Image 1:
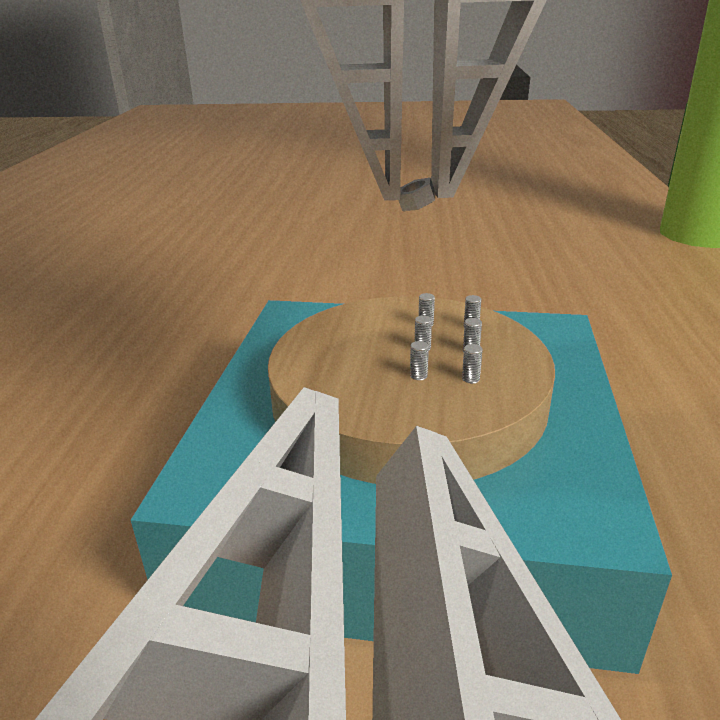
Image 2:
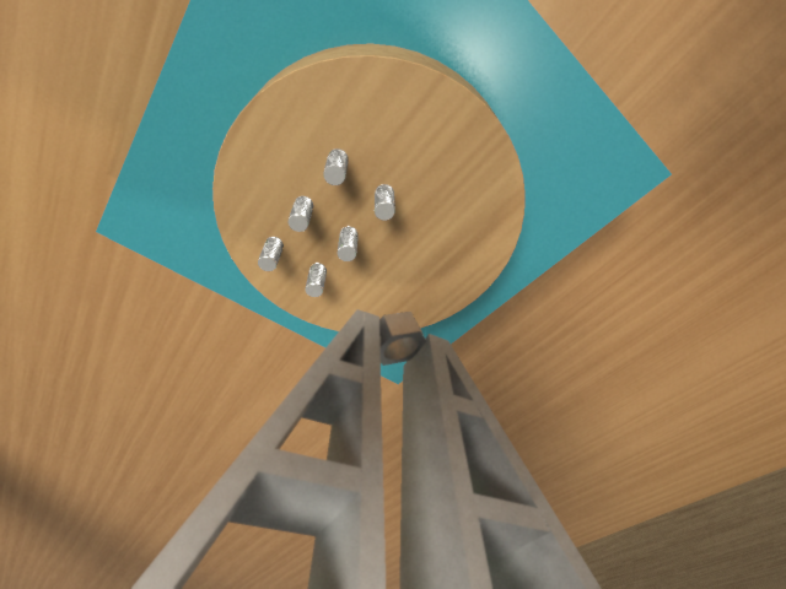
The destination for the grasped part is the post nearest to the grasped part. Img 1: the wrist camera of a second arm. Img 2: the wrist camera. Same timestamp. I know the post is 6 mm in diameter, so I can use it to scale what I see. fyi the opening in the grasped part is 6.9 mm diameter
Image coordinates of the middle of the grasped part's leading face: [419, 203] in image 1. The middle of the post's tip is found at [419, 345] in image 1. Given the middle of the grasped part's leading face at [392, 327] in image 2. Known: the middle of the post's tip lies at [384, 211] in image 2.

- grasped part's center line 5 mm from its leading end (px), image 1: [413, 186]
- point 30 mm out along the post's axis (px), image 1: [422, 257]
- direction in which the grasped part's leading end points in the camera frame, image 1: [0.37, 0.79, 0.49]
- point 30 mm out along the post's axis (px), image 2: [384, 276]
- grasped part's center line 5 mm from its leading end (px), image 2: [401, 348]
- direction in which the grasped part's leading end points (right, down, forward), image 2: [-0.32, -0.73, 0.61]
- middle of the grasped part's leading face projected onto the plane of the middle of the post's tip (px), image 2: [390, 211]
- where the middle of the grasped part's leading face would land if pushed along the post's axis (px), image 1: [415, 346]
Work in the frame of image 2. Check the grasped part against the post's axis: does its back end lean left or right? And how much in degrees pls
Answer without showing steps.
17.9° right
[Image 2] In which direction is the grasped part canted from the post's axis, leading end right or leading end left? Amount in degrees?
17.9° left
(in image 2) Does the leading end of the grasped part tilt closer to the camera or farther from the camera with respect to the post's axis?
closer
